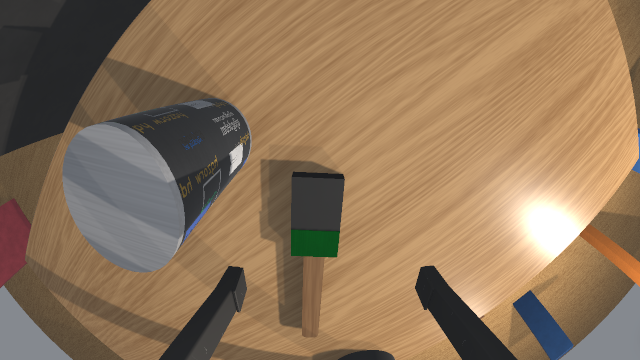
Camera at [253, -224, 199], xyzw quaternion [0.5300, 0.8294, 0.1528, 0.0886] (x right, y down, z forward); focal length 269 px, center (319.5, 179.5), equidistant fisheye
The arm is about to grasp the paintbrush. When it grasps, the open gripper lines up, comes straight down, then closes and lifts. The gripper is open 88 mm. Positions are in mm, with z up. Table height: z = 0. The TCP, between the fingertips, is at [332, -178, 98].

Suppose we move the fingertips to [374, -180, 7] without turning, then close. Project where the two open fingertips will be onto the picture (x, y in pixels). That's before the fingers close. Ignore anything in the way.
[253, 241] and [355, 243]

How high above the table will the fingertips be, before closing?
7 mm

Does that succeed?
Yes
